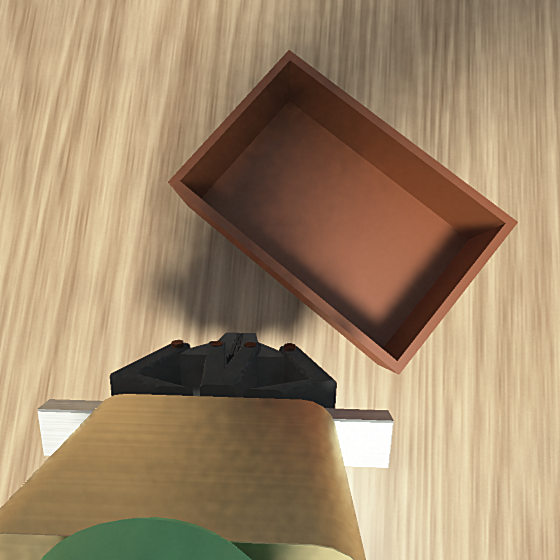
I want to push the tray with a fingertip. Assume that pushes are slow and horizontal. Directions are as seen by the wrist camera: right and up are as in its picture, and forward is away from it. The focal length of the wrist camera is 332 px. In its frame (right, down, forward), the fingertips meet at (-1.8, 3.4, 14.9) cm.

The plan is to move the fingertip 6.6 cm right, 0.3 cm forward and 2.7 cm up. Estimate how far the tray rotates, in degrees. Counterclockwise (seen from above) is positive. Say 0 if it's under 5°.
25

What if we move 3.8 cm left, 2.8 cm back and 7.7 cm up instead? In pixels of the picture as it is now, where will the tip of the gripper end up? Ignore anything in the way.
(127, 159)

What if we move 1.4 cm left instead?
(210, 355)

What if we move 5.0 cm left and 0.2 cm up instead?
(129, 350)
